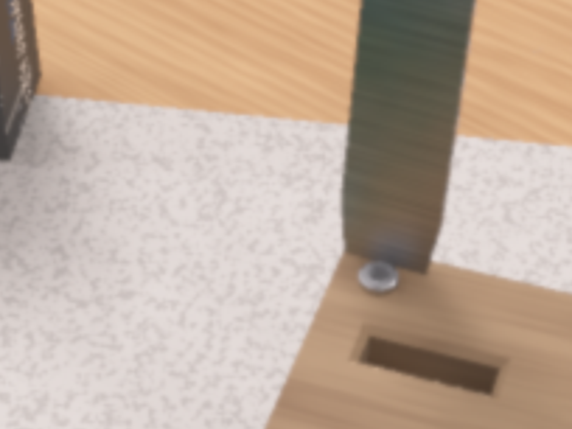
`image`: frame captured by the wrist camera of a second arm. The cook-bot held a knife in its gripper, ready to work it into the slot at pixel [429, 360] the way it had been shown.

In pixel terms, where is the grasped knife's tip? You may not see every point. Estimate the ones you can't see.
(385, 262)
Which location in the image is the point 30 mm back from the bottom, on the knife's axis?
(411, 55)
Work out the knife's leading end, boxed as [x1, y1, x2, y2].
[343, 249, 427, 275]
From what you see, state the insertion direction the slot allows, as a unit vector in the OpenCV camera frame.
[0.01, 0.71, 0.71]
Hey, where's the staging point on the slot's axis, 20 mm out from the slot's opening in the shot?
(439, 235)
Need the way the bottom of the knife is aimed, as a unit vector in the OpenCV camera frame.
[-0.05, 0.76, 0.65]
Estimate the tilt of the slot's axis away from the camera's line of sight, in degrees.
41°
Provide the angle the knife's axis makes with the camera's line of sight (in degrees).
49°
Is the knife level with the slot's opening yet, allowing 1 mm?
yes
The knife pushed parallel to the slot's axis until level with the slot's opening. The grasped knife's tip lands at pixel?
(385, 264)
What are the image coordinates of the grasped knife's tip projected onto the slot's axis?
(429, 358)
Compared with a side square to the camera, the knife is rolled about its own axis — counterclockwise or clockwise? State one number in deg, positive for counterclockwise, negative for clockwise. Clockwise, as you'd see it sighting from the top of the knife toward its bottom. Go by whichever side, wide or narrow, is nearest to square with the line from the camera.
-13
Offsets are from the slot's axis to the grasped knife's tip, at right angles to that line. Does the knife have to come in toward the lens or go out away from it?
in
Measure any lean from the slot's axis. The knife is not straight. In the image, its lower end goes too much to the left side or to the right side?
left
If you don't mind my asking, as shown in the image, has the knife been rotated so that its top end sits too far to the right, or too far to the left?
Its top end sits 3° too far to the right.
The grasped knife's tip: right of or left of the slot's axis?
left
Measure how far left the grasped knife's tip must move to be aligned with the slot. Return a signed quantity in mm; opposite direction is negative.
-5.8
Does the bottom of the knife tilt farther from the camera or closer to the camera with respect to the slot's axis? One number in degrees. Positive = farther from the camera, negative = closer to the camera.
-5
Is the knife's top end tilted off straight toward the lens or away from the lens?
Away from the lens, 5 degrees.
